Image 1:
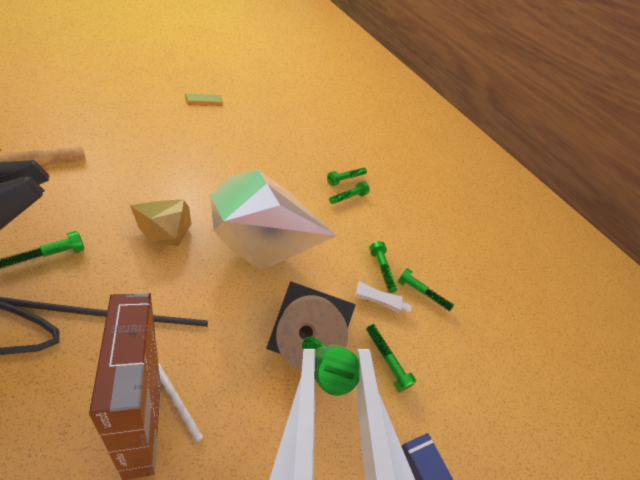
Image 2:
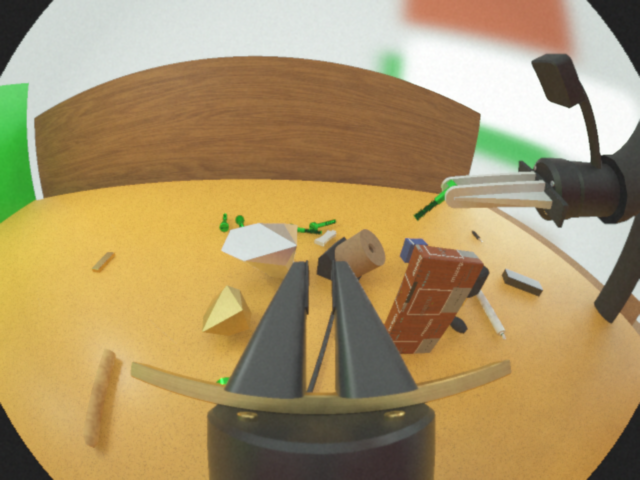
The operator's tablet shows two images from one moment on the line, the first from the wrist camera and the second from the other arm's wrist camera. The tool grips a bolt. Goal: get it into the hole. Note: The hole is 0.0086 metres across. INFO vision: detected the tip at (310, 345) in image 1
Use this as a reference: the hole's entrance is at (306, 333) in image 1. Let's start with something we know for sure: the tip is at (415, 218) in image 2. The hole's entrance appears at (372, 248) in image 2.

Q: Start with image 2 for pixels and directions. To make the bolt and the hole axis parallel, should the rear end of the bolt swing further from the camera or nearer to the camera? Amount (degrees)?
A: nearer, 9°
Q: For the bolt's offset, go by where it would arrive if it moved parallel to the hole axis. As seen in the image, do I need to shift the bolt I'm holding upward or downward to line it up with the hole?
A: downward
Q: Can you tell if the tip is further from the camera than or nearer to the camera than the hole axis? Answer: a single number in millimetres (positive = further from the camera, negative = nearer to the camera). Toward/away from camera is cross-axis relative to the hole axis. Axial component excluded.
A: -0.3
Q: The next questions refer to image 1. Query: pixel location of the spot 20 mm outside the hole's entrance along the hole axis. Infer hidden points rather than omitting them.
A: (306, 339)
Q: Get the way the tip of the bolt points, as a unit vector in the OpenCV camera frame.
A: [-0.22, 0.09, 0.97]
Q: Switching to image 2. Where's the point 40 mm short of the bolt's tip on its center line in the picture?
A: (449, 191)
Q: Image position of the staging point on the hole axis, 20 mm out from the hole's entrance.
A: (387, 239)
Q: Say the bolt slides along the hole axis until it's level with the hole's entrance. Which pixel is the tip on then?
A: (370, 245)
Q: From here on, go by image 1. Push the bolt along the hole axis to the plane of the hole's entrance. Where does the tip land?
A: (308, 327)
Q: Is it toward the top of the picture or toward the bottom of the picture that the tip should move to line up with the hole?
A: down
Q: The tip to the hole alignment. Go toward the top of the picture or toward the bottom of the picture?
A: down
